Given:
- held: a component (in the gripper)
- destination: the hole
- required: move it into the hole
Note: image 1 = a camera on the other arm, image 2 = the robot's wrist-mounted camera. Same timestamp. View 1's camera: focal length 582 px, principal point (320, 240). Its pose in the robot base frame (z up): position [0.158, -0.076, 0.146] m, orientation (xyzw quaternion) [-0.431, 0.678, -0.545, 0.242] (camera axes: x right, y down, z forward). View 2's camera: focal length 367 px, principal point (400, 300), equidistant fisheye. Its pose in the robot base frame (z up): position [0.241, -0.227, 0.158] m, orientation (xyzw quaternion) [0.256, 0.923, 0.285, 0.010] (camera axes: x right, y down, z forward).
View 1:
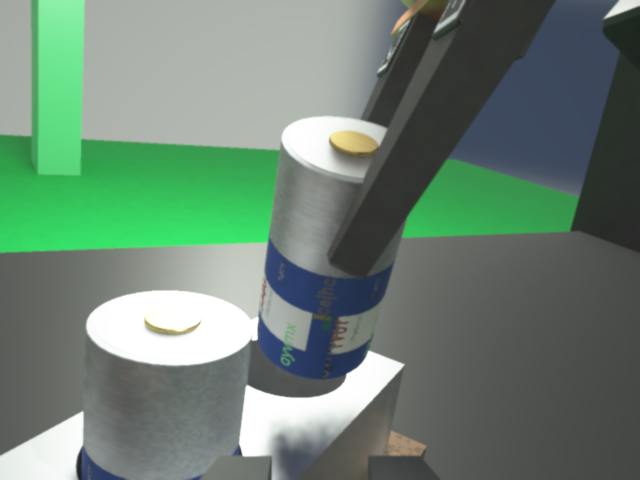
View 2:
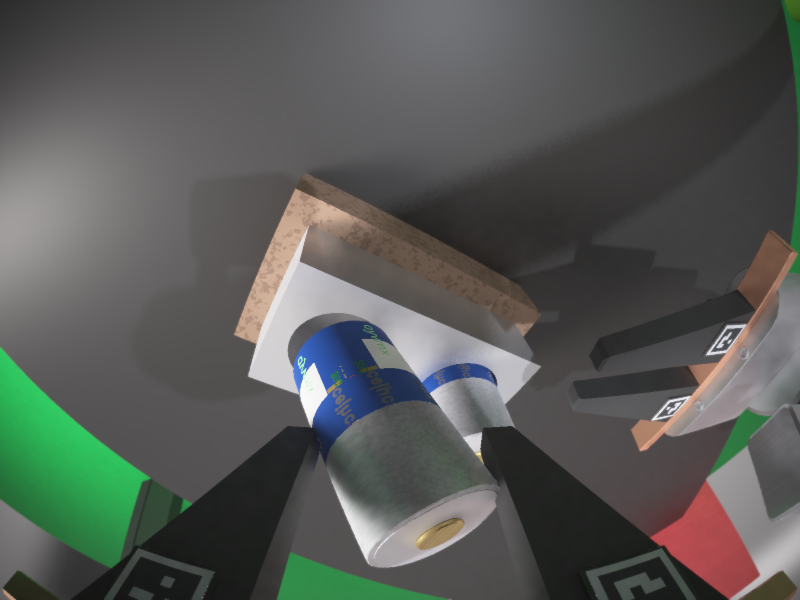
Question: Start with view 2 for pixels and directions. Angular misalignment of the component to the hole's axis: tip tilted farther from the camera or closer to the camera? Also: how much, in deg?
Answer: 2° farther
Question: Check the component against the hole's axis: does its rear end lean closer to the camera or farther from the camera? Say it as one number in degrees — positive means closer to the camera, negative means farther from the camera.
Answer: 2
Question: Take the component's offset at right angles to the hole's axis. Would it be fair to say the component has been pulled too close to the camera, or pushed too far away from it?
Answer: pulled
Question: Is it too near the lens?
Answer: Yes
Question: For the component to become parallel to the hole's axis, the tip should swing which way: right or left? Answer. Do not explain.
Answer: right
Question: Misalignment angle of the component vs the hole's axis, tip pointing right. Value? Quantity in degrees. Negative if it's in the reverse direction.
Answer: -18
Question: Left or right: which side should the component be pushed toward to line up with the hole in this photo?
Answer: left
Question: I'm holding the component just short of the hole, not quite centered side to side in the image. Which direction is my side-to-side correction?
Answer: Leftward.
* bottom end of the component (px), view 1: (313, 336)
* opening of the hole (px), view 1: (288, 365)
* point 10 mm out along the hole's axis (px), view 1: (292, 334)
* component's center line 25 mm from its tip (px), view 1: (327, 268)
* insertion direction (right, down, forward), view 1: [-0.14, 0.95, 0.29]
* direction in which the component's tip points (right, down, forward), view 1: [-0.16, 0.81, 0.57]
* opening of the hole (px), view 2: (337, 354)
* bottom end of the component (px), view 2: (343, 364)
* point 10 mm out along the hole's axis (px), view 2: (337, 374)
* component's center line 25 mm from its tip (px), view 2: (373, 420)
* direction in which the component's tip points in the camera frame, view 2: [-0.43, -0.48, 0.77]
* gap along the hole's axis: 11.7 mm
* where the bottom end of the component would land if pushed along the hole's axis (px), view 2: (343, 341)
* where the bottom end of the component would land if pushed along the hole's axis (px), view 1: (307, 371)
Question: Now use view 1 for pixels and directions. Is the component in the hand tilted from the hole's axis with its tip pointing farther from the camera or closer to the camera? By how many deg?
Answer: 18° farther
